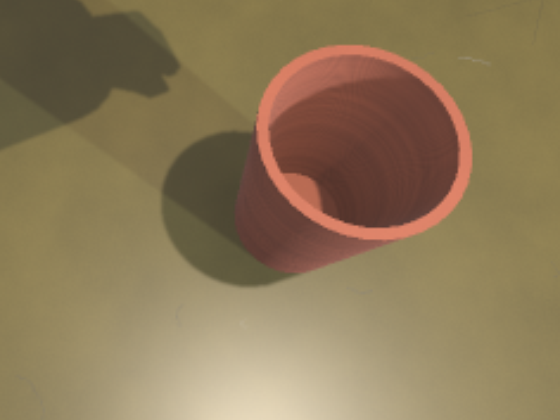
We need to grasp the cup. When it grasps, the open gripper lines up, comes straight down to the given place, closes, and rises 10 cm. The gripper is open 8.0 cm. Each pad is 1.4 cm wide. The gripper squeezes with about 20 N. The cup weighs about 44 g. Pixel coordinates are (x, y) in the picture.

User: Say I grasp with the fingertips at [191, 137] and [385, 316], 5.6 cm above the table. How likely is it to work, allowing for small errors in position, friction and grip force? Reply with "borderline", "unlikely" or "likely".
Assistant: unlikely
